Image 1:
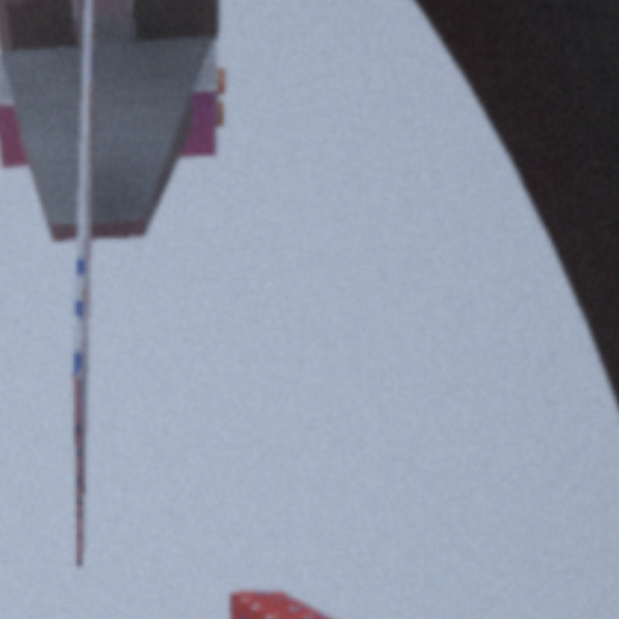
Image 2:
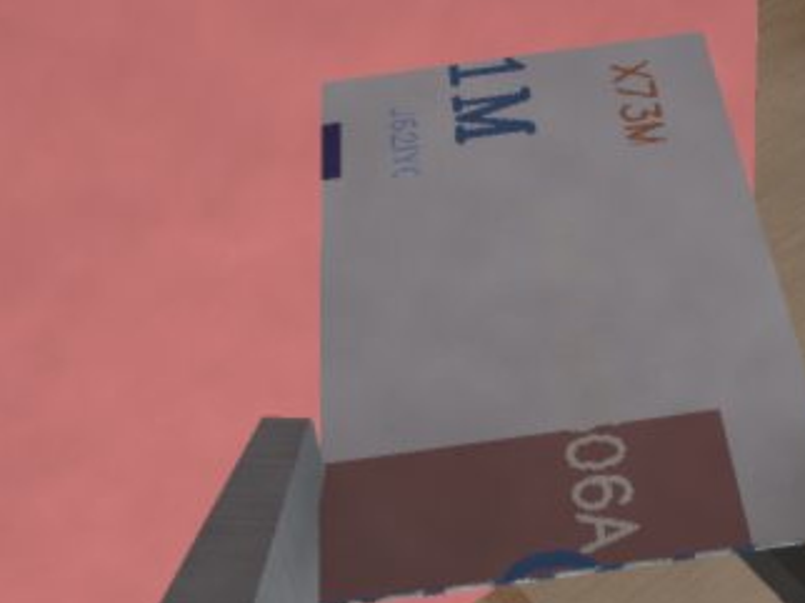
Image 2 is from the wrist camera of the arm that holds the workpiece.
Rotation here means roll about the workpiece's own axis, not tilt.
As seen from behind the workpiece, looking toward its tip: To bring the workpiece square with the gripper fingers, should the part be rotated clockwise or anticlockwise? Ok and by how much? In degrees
5° clockwise
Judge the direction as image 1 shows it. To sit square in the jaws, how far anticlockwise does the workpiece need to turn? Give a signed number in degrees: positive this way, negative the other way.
+5
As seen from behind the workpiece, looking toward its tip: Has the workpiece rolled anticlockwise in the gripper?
yes
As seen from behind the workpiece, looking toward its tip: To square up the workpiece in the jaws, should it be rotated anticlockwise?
no
